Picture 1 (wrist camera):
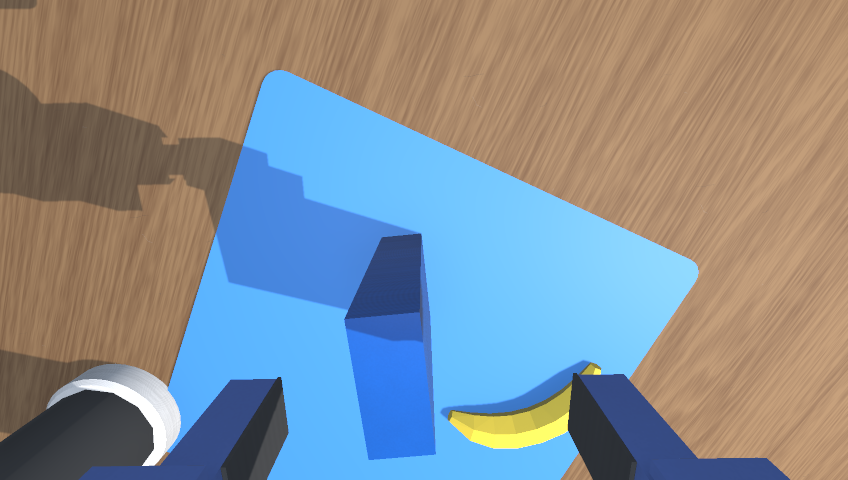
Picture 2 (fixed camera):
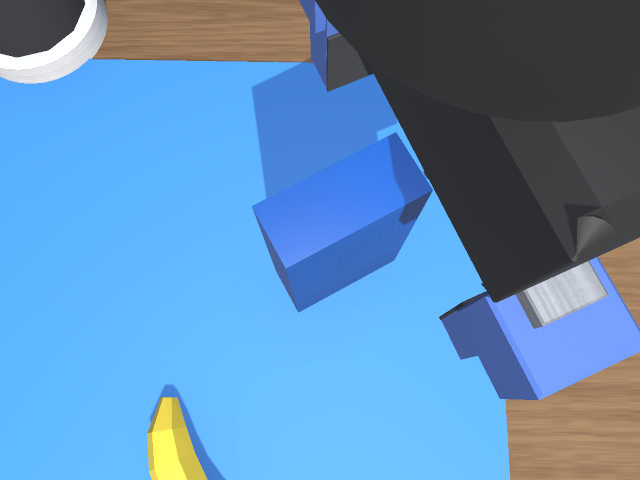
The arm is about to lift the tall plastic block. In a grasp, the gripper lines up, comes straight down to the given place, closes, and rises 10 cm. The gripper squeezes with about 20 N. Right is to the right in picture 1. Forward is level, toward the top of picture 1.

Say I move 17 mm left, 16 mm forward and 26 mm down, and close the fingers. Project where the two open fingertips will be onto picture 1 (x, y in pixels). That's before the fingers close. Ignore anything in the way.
(261, 319) and (500, 316)

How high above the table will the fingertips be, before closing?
125 mm

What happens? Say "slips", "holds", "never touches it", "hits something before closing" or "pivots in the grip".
never touches it

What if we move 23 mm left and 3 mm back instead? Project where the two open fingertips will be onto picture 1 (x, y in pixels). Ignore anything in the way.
(212, 413) and (494, 409)

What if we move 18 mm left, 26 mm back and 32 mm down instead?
(275, 405) and (487, 402)
